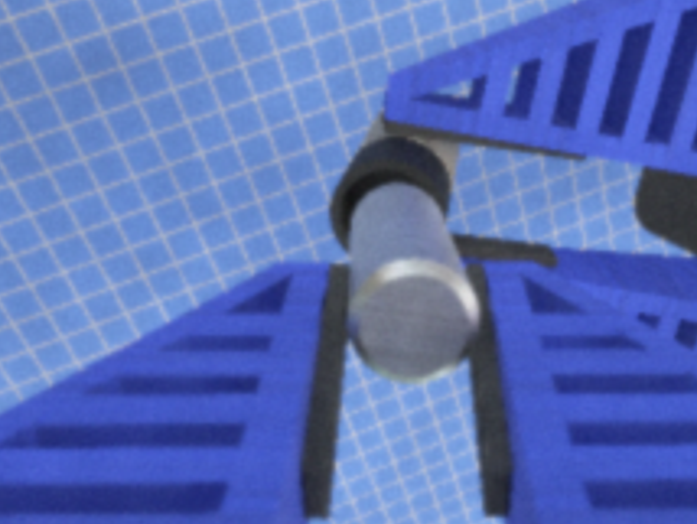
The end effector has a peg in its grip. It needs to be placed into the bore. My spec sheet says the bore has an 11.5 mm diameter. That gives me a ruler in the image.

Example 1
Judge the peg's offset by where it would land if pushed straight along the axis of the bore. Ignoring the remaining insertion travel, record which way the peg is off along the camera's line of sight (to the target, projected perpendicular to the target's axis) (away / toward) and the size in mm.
Toward, 2.1 mm
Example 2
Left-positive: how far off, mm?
-1.5 mm
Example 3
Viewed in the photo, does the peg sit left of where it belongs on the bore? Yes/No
No
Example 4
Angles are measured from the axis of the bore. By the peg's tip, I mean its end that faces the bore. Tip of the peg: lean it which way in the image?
Right
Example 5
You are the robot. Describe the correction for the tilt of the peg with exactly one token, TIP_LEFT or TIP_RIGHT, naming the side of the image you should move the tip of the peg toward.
TIP_RIGHT
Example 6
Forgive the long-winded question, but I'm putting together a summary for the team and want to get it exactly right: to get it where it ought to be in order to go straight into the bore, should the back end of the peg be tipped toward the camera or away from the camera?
Away
